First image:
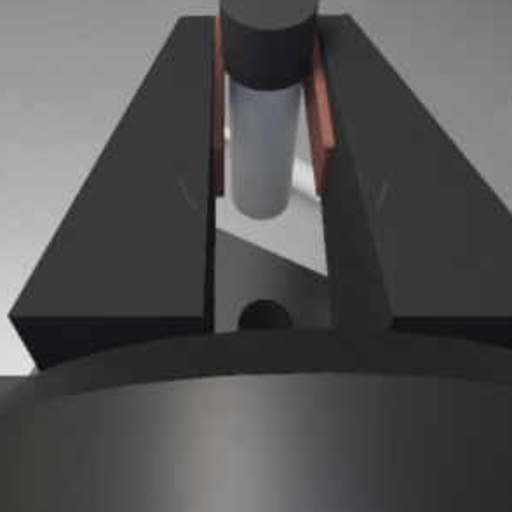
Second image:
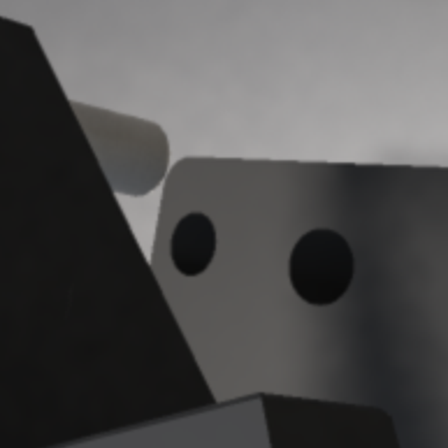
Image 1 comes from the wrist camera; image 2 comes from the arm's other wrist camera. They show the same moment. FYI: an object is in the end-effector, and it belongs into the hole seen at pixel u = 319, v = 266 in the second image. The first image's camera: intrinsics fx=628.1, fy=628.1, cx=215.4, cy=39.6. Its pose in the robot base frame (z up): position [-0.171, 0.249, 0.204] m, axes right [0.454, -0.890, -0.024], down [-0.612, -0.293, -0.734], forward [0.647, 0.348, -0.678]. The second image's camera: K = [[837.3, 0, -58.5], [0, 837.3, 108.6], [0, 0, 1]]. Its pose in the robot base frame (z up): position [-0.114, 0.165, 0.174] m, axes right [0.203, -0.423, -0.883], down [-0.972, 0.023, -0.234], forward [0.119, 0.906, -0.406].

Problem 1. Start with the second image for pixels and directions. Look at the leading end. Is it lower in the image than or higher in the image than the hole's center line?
Higher
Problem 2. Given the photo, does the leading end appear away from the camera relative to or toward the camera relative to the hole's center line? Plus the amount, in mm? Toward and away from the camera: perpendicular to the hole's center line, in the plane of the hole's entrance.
Away, 8.3 mm
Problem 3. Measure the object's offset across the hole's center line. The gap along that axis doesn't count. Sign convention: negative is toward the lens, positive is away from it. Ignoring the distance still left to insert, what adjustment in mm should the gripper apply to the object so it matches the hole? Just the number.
-8.3
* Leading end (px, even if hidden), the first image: [260, 195]
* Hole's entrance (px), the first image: [265, 326]
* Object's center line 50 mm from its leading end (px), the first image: [267, 30]
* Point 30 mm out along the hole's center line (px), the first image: [269, 265]
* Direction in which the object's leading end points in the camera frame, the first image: [0.03, 0.72, 0.70]
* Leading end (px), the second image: [146, 159]
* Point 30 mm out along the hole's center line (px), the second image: [189, 237]
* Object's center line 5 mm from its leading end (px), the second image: [122, 153]
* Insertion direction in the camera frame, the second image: [0.88, 0.23, 0.41]
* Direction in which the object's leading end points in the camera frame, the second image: [0.88, 0.21, 0.42]
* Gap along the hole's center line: 35.5 mm
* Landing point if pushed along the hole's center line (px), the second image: [296, 199]
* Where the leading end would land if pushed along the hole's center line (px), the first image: [257, 273]
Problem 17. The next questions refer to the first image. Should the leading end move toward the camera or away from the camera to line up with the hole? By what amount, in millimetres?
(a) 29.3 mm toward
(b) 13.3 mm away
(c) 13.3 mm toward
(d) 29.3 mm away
c
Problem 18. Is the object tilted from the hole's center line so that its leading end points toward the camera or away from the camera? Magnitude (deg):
Away, 2°
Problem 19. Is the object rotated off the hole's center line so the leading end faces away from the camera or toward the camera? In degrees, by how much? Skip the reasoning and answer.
Away, 2°
